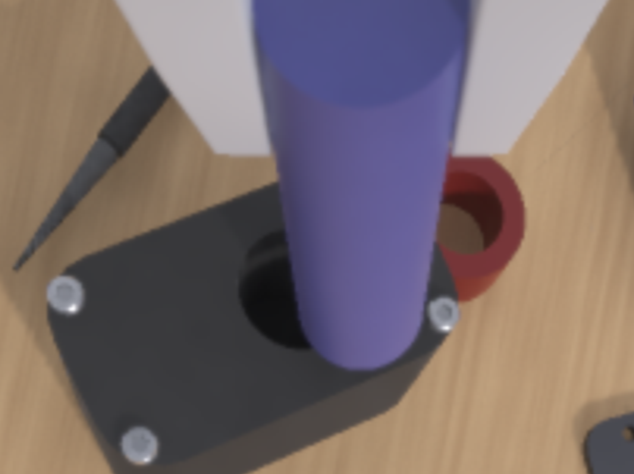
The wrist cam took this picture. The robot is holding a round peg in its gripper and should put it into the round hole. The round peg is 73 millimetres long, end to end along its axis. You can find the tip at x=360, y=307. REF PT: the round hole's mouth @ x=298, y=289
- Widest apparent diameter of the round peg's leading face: 123 px
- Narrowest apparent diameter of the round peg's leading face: 122 px
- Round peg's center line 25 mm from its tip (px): x=360, y=237
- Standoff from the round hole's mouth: 9.1 mm
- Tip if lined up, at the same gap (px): x=304, y=267
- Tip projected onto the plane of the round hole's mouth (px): x=352, y=327
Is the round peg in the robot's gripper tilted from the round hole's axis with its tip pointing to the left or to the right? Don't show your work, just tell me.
Right
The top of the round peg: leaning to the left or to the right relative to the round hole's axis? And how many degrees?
Left, 10 deg
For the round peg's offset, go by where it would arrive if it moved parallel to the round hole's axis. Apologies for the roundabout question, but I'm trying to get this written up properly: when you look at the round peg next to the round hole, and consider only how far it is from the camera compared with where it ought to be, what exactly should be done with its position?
Move it farther from the camera
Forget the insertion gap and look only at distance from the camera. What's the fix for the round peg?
Move it away from the camera.
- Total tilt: 11 deg
